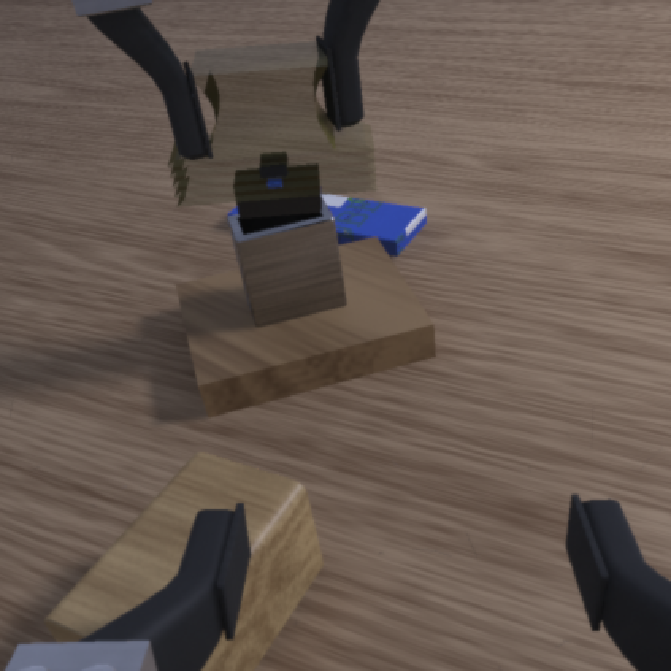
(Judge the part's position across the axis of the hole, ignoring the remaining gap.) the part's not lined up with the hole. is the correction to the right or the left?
to the left
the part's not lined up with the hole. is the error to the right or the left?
to the right
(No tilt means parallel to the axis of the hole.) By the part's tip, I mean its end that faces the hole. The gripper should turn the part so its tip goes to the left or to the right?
So the tip goes to the right.
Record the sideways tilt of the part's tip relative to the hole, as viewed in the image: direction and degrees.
Left, 3°
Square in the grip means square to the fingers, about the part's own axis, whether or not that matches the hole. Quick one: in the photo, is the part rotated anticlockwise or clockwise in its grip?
It's rotated clockwise in its grip.
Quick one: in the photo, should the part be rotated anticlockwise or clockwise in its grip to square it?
It should be rotated anticlockwise in its grip.
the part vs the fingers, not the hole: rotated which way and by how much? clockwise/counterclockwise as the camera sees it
clockwise, 13°
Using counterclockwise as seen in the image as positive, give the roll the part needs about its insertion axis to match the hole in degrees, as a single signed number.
13
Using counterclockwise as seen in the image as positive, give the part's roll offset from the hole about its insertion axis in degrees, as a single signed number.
-13
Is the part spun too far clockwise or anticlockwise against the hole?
clockwise
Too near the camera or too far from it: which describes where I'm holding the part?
Too near the camera.
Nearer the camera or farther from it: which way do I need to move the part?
Farther from it.
